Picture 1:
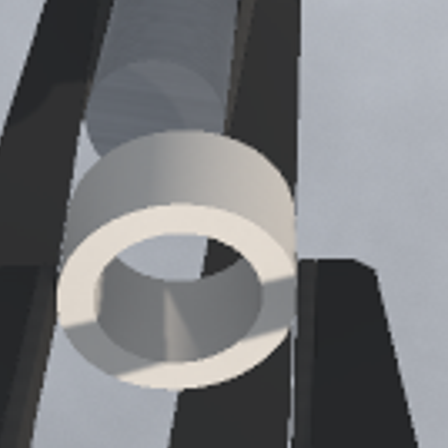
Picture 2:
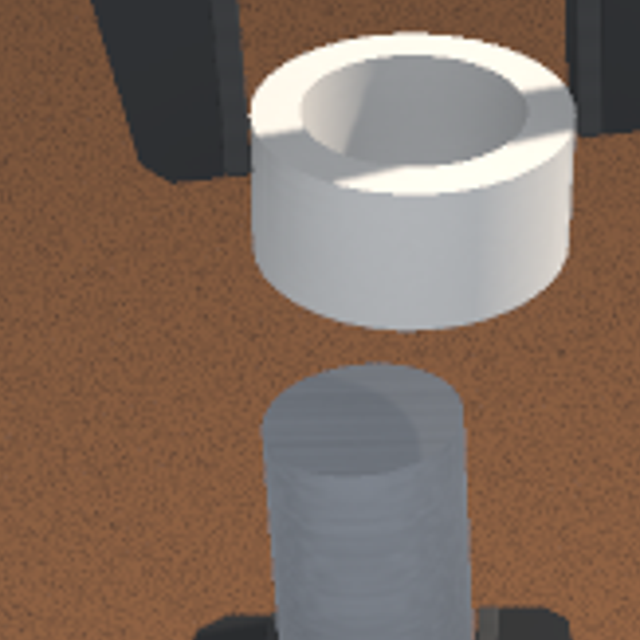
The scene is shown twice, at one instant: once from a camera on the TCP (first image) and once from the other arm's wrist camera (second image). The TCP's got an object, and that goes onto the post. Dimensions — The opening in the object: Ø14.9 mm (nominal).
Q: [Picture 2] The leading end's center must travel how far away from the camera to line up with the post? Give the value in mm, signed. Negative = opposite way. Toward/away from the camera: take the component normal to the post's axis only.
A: +1
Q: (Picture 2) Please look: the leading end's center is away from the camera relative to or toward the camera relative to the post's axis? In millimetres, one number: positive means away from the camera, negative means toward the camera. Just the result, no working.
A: -1
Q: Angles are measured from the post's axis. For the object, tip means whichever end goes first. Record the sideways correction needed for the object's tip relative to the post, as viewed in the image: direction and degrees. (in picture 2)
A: Right, 3°
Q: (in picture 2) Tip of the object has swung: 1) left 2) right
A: 1
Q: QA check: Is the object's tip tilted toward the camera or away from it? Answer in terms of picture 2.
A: The tip is tilted 6° away from the camera.
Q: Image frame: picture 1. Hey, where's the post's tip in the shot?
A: (154, 121)
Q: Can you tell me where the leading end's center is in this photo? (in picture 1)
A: (181, 219)
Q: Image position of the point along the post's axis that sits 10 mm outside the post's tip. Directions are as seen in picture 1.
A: (144, 178)
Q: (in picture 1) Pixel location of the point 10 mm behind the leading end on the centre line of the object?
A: (178, 297)
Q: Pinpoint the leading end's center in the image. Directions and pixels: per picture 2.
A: (412, 240)
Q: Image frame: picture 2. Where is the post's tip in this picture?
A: (363, 417)
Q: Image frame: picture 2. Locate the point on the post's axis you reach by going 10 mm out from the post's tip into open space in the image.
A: (355, 291)
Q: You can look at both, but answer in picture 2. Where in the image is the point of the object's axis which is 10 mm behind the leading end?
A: (414, 110)
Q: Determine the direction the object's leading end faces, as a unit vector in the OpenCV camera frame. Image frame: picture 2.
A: [-0.06, 0.92, 0.40]
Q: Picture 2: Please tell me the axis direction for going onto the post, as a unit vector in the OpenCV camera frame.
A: [0.01, 0.95, 0.32]
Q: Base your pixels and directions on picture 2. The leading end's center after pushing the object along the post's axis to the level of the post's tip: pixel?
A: (421, 422)
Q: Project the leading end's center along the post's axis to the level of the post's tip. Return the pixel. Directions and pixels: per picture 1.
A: (194, 134)
